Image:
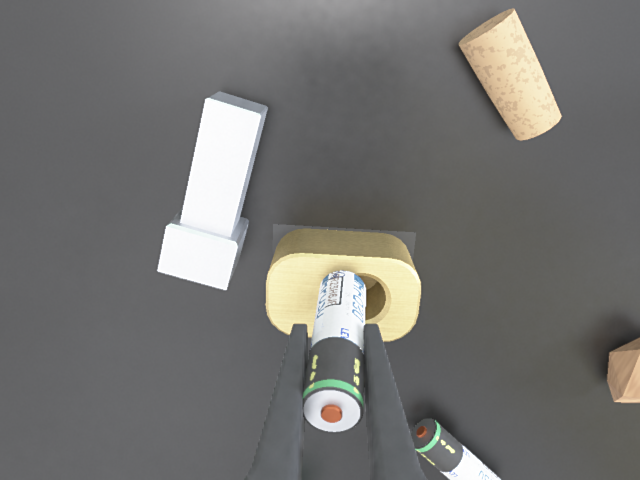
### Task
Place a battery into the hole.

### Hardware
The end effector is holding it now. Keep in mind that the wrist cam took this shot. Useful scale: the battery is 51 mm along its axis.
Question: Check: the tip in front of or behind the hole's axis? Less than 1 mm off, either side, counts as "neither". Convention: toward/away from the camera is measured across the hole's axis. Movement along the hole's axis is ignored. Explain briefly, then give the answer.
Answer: Tip at (342, 289), hole at (361, 300)
Gap along the axis ≈ 3.5 mm
Pushed straight in, it lands at (342, 285)
Its miss has a component of 16.9 px toward the viewer
Scale that way ≈ 2.85 px/mm
Offset = 16.9 / 2.85 = 5.9 mm
So: In front
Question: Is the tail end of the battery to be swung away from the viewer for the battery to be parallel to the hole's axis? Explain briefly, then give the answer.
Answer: If it were straight, the battery would be seen about 24° from end-on
It's seen about 33° from end-on
Its tail end leans 33 - 24 = 9° away from the viewer, so its tip points toward the viewer
So: No
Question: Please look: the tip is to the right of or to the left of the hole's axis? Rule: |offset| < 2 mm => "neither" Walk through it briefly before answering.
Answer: Tip at (342, 289), hole at (361, 300)
Gap along the axis ≈ 3.5 mm
Pushed straight in, it lands at (342, 285)
Its miss has a component of 17.5 px to the left
Scale that way ≈ 3.13 px/mm
Offset = 17.5 / 3.13 = 5.6 mm
So: Left
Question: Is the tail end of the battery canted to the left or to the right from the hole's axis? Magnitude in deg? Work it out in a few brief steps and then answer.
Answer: Tip at (342, 289)
50 mm back along its center line: (331, 411)
If it were straight, that would be at (345, 384)
The difference has a component of 16.7 px to the left
At about 4.49 px/mm, that's 16.7 / 4.49 = 3.7 mm
Its tail end leans asin(3.7 / 50) = 4° that way, so its tip points to the right
So: Left, 4 degrees
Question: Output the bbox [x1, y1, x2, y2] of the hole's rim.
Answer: [336, 277, 386, 323]
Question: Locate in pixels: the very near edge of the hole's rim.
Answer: (359, 277)
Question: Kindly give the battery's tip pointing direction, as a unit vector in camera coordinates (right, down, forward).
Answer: [0.09, -0.47, 0.88]
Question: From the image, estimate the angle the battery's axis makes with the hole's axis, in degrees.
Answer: 10 degrees
